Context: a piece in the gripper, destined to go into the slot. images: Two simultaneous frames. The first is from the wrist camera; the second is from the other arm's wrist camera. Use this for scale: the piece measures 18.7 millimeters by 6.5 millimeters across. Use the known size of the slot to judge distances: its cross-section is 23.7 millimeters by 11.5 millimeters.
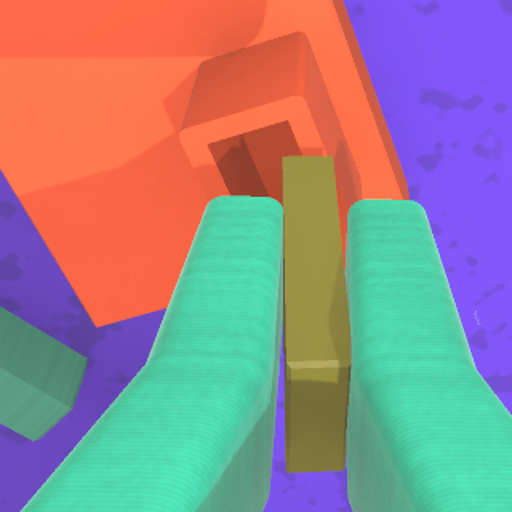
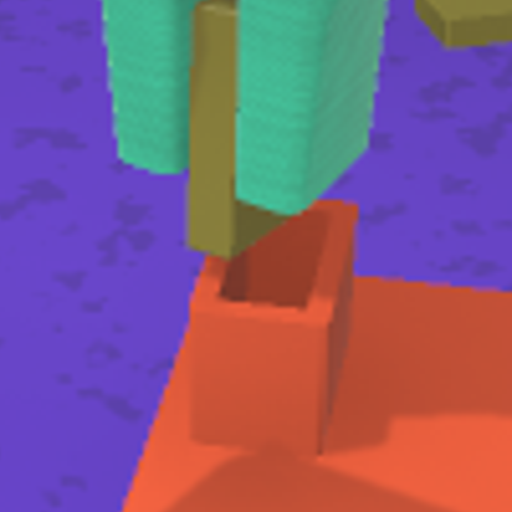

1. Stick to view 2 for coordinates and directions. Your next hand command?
Tilt the piece's rear end 8° toward the camera, pivoting on its tip. Turn it 20° counterclockwise, as seen from its rear end. Move the piece 4 mm right. Then guide it straight in.
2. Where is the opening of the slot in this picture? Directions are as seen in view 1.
[277, 201]
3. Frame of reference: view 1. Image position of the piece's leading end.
[306, 207]
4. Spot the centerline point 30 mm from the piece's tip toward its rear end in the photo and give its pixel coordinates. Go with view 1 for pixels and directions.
[316, 409]
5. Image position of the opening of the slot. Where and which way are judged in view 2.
[276, 254]
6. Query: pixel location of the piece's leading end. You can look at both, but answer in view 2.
[245, 230]
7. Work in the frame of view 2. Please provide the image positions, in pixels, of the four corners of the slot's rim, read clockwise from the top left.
[248, 203], [333, 212], [307, 309], [215, 299]
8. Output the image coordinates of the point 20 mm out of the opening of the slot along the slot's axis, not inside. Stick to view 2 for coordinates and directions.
[281, 115]
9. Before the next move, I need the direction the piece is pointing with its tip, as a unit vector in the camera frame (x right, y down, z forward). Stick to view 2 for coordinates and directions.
[-0.03, 0.85, 0.52]
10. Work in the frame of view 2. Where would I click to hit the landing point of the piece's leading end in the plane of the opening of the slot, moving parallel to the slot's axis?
[245, 249]
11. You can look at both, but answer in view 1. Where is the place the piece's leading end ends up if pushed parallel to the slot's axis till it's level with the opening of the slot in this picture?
[306, 194]
